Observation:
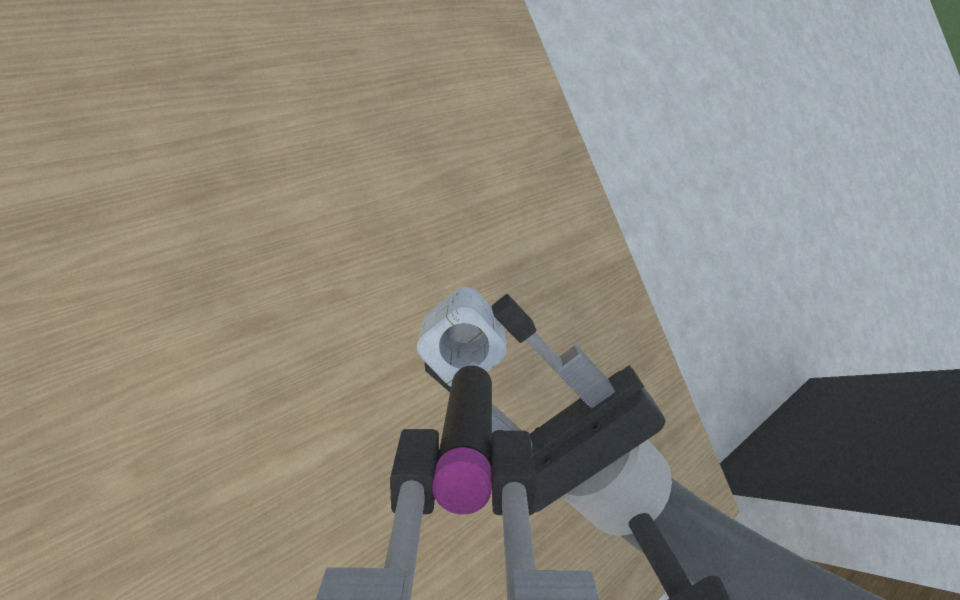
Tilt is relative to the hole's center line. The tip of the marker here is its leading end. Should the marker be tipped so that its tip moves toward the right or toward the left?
Its tip should move toward the left.
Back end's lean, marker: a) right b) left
b
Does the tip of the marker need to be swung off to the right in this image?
No.
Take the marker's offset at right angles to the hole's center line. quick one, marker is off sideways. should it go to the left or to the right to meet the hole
to the left
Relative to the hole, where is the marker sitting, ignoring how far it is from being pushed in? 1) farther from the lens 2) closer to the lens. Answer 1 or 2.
2
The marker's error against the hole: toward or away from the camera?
Toward
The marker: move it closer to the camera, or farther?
Farther
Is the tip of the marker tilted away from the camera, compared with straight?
Yes
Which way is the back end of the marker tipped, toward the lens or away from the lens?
Toward the lens
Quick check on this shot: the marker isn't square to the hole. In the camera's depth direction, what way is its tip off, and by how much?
Away from the camera, 6°
